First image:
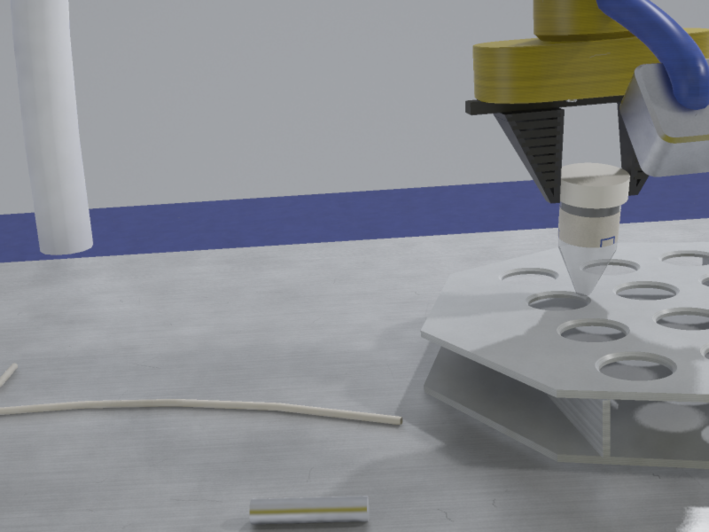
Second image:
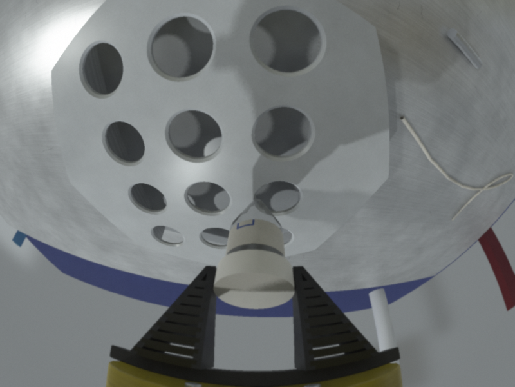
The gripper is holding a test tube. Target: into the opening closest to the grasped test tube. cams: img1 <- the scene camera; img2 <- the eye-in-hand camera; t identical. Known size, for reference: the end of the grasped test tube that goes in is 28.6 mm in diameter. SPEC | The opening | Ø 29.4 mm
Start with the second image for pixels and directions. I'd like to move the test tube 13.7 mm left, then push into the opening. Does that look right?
No. That move goes the wrong way. Tilt the test tube's rear end 9 degrees away from the camera, pivoting on its leading end. Shift the test tube 13.7 mm right. Then push it straight in.
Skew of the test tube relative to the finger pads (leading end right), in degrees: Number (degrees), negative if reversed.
1
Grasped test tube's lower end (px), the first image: (583, 293)
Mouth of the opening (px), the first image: (557, 300)
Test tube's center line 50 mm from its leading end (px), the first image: (590, 199)
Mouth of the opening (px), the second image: (278, 199)
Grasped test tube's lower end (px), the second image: (257, 203)
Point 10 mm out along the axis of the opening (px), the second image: (279, 211)
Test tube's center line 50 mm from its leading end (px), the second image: (254, 269)
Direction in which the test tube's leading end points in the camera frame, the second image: [0.02, -0.57, 0.82]
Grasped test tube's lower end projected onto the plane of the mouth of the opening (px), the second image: (257, 201)
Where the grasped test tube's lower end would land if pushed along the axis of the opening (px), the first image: (583, 296)
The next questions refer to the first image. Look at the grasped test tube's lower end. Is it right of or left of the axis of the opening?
Right
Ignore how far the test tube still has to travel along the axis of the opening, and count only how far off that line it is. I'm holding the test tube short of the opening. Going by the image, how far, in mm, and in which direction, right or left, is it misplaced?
12.5 mm, right
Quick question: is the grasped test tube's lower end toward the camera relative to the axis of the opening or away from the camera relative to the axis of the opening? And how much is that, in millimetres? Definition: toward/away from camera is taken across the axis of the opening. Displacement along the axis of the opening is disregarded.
Away, 5.6 mm
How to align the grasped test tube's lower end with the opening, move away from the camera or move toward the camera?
Toward
